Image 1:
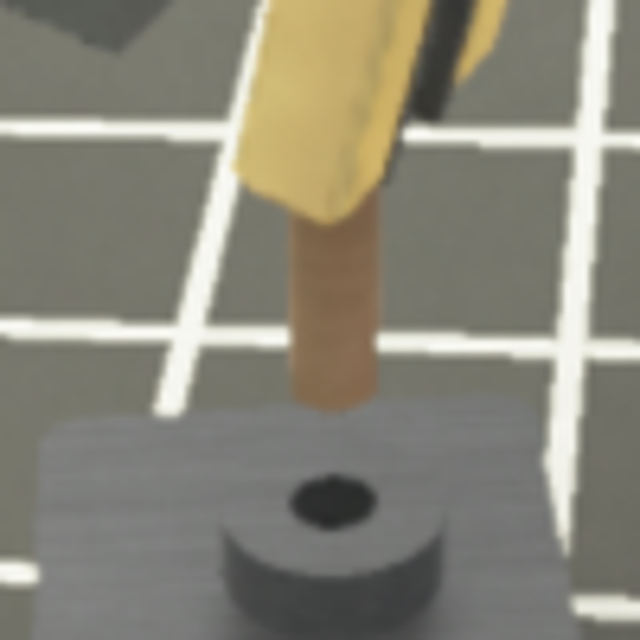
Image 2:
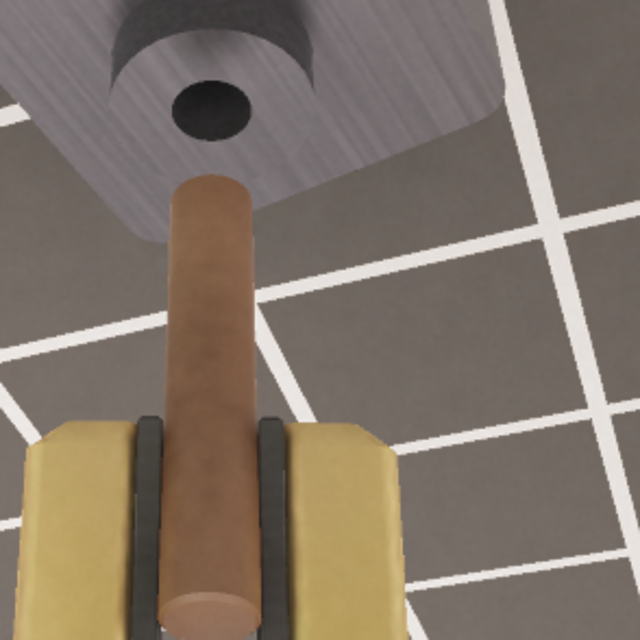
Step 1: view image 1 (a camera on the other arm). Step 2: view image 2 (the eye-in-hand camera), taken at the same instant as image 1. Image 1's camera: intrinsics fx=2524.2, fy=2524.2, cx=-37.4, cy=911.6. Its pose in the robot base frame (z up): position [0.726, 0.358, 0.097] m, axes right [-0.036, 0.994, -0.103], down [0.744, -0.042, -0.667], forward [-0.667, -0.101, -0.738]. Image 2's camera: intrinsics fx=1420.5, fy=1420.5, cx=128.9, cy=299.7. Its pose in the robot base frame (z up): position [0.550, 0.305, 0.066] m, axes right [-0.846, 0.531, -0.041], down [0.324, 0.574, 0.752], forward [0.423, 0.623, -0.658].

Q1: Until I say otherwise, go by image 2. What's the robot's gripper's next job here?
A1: It's lined up and straight, so guide it straight in.
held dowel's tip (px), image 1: (333, 388)
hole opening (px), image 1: (333, 502)
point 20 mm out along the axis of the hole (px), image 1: (334, 256)
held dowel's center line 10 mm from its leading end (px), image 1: (334, 261)
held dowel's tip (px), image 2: (211, 200)
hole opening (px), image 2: (211, 111)
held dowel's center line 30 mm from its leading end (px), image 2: (209, 565)
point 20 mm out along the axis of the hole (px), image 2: (210, 309)
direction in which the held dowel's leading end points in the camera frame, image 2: [0.04, -0.75, 0.66]
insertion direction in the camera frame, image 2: [0.04, -0.75, 0.66]
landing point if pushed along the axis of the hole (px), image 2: (211, 111)
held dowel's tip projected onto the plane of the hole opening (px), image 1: (333, 502)
